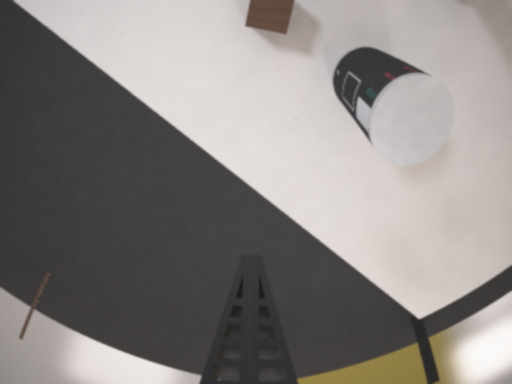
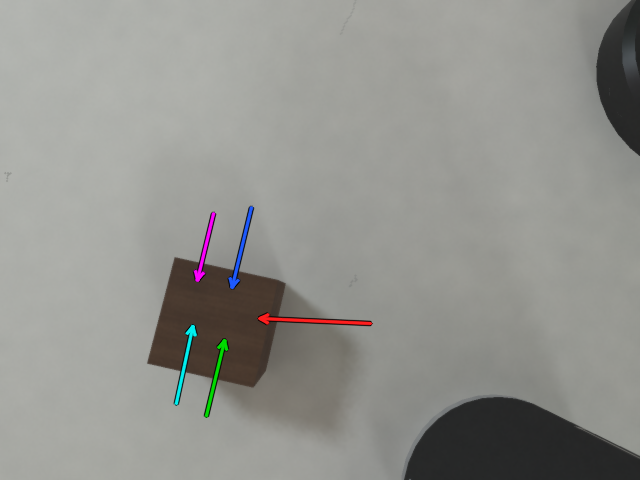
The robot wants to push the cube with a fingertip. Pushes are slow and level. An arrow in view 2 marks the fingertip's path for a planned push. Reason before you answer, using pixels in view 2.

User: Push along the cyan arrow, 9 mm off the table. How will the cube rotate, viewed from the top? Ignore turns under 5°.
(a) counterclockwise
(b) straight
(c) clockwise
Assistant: Center of mass: [224, 318]
Path: [176, 403] to [192, 326]
Looking along the push, its line passes 13 mm left of the center of mass.
Pushing on the left turns it clockwise.
Answer: c
